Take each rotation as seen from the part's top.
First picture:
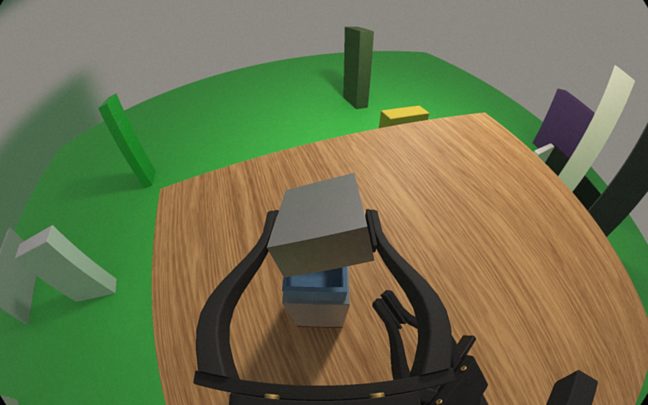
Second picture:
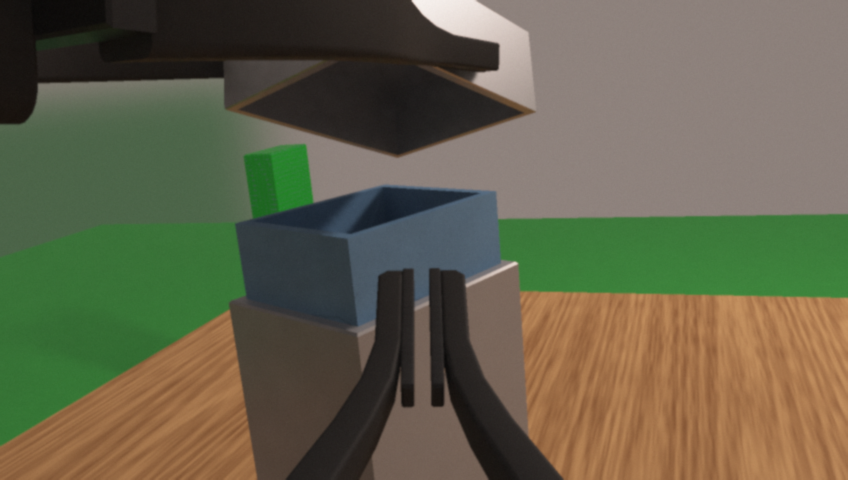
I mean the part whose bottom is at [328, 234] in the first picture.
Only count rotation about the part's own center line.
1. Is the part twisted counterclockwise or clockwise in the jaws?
Clockwise
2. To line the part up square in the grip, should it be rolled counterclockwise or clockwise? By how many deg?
Counterclockwise, 2°
